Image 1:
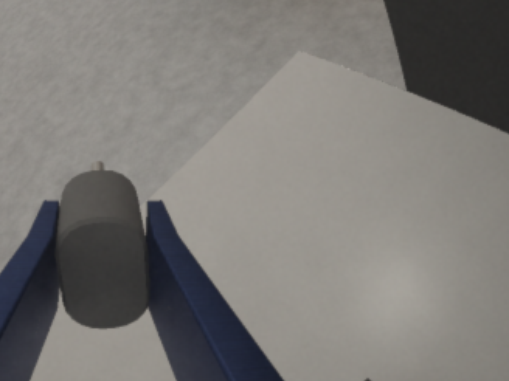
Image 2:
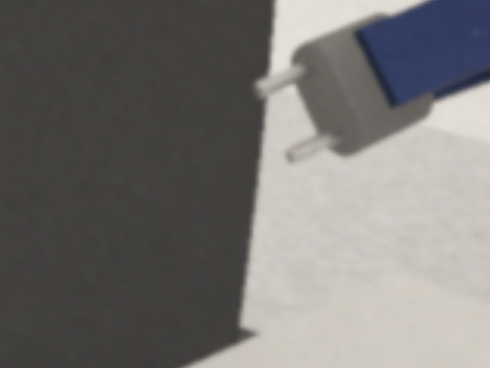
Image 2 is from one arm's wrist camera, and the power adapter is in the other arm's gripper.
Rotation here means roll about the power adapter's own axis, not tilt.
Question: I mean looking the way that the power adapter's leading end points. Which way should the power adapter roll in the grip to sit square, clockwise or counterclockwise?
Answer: Clockwise
